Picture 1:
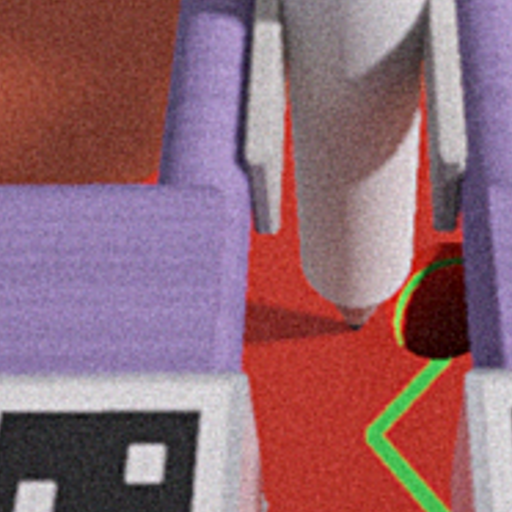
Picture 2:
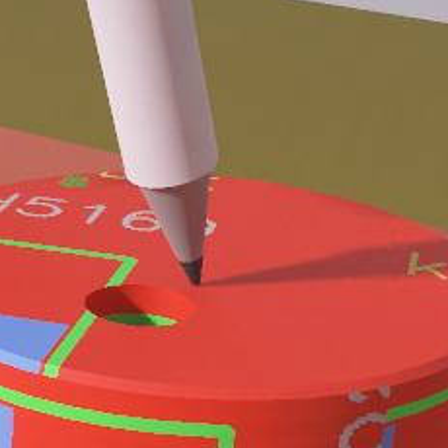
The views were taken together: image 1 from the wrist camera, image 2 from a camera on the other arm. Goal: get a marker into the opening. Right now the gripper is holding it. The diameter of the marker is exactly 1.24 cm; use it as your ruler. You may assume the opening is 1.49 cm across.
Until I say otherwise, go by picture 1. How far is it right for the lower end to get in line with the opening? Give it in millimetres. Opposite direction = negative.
11.2
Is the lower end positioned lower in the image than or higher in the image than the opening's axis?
lower
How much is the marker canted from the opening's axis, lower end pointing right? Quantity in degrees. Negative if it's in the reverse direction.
-17.6
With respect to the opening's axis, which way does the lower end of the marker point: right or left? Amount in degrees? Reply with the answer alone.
left, 17.6°
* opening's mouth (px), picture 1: (443, 299)
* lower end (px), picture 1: (356, 326)
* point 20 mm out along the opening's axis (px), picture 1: (397, 218)
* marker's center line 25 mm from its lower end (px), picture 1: (355, 223)
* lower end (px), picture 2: (196, 283)
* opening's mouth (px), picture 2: (139, 304)
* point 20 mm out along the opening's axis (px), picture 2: (148, 158)
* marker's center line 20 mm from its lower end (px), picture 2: (169, 153)
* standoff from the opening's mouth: 0.3 mm
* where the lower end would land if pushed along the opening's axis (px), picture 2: (195, 285)
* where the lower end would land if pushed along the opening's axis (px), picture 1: (357, 327)
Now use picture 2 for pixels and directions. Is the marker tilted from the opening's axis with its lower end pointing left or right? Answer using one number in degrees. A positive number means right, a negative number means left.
14.0
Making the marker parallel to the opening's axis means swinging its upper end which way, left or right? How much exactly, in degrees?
right, 14.0°
